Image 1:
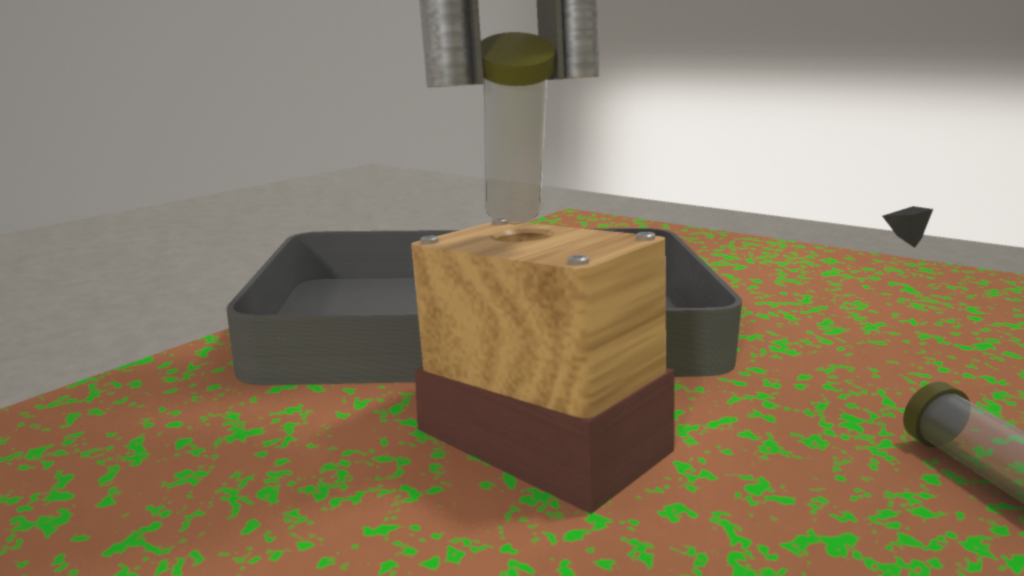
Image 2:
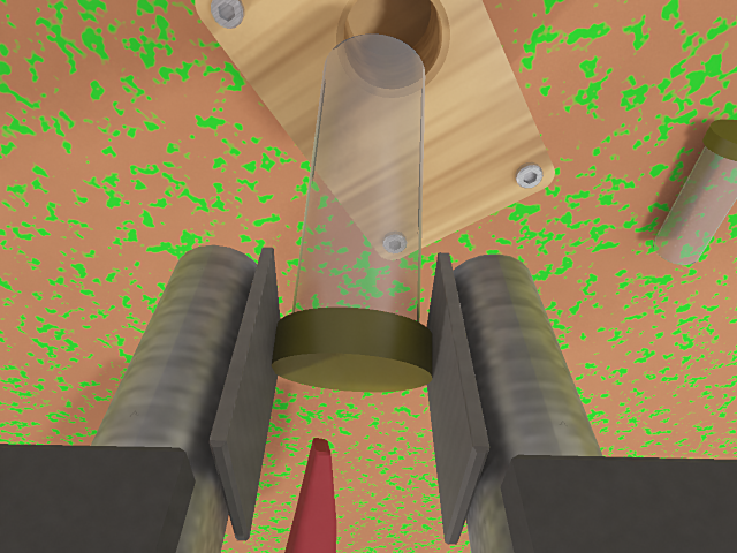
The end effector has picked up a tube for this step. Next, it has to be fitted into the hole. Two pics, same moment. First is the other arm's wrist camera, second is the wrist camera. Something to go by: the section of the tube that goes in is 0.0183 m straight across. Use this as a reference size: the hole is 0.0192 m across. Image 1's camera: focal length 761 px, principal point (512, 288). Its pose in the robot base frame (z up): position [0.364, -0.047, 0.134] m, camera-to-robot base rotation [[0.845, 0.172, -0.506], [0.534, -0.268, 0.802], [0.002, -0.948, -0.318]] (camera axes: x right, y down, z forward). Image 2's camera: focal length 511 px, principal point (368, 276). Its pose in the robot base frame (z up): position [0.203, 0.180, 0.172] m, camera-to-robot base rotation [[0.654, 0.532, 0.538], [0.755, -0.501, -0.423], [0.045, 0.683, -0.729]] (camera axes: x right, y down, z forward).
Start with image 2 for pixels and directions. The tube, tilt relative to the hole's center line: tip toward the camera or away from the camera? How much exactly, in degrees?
Toward, 26 degrees
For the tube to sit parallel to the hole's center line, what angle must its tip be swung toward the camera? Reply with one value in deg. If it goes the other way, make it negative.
-26
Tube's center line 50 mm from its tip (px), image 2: (354, 338)
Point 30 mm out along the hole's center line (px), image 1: (517, 144)
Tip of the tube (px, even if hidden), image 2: (374, 72)
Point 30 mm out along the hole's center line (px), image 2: (401, 97)
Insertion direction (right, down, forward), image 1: [0.06, 0.96, 0.27]
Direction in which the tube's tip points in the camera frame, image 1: [-0.02, 0.74, 0.67]
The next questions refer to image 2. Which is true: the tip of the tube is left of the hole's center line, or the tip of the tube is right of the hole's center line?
Left
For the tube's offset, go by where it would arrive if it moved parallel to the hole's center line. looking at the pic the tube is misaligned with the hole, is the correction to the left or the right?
to the right
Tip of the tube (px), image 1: (512, 209)
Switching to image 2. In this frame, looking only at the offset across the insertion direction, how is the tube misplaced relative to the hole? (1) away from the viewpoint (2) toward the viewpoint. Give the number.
1
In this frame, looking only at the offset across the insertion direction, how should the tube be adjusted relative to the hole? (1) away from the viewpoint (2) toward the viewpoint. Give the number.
2
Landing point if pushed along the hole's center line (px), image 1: (514, 237)
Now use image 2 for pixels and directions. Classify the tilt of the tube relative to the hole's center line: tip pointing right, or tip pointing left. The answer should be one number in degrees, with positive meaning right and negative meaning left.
6
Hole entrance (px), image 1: (522, 234)
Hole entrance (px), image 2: (393, 41)
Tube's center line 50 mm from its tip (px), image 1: (515, 66)
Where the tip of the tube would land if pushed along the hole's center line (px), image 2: (374, 56)
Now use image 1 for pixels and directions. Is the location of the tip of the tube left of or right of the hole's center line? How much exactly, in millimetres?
Left, 2.7 mm
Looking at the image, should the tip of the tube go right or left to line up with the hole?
Right
